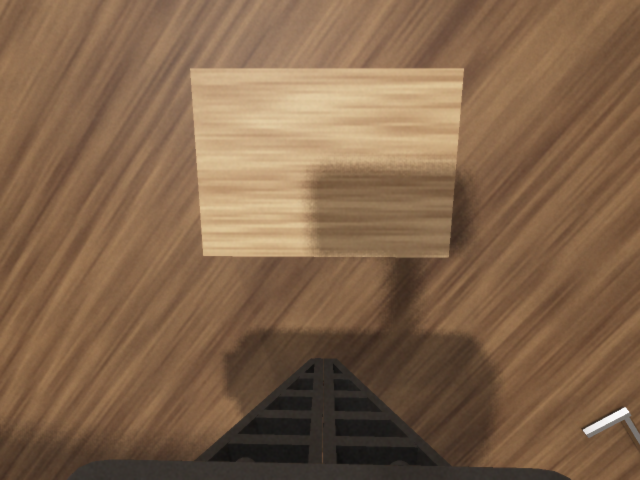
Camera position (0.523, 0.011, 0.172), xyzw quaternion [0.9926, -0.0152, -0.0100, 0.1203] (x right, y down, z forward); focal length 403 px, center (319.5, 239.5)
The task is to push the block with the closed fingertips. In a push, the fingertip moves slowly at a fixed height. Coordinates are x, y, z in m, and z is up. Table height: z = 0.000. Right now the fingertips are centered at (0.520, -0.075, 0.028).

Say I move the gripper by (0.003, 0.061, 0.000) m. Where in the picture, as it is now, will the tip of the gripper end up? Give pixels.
(328, 213)

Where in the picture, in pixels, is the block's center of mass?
(325, 164)

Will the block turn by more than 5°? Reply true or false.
false
